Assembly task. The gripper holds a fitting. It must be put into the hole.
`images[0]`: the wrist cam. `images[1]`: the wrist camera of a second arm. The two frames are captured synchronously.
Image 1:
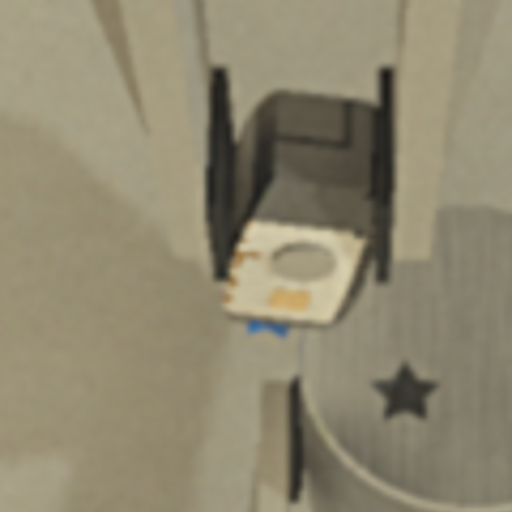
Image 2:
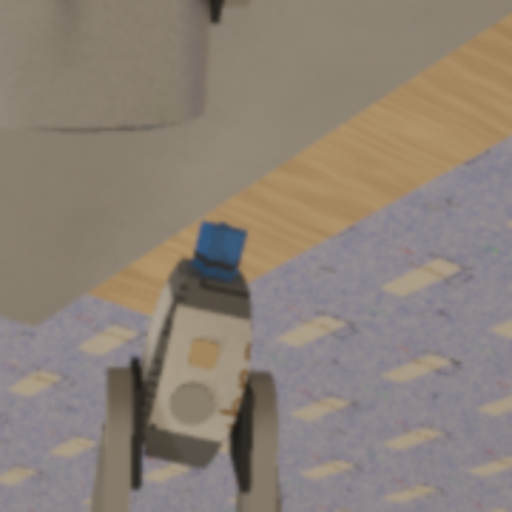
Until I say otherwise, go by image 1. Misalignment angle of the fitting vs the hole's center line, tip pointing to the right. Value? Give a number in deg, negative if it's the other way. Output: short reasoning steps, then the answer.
Tip at [266, 313]
30 mm back along its center line: [319, 155]
If it were straight, that would be at [254, 154]
The difference has a component of 64.9 px to the right
At about 11.35 px/mm, that's 64.9 / 11.35 = 5.7 mm
Its back end leans asin(5.7 / 30) = 11° that way, so its tip points to the left
Answer: -11
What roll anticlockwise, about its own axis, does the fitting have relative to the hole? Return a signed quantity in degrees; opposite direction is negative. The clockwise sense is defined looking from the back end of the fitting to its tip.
0
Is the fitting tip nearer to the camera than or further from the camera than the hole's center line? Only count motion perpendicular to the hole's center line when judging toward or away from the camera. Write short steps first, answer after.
Image 1: tip at [266, 313], hole at [405, 393]
Image 2: tip at [225, 227], hole at [118, 116]
Let g be the gap along the axis, d the offset away from image 1's camera, and s the offset to the right in image 1
s ≈ -14.8 mm
In image 1 it looks 7.1 mm out along the axis: 0.43 g + 0.9 d + 0.08 s = 7.1
In image 2 it looks 14.6 mm out along the axis: 0.99 g - 0.14 d = 14.6
Solving: g = 15.0 mm, d = 2.0 mm
Answer: further
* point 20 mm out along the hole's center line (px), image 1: [412, 308]
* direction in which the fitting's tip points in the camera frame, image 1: [-0.16, 0.39, 0.91]
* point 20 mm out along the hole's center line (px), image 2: [115, 263]
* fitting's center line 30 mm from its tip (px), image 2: [176, 431]
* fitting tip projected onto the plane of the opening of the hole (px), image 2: [230, 117]
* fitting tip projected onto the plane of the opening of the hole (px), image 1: [271, 377]
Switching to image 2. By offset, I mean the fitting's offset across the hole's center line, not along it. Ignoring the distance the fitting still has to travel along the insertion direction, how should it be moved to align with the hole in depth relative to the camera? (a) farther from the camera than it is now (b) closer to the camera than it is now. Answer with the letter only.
b
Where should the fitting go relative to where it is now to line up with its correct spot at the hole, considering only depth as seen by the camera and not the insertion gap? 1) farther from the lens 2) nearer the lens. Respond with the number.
2
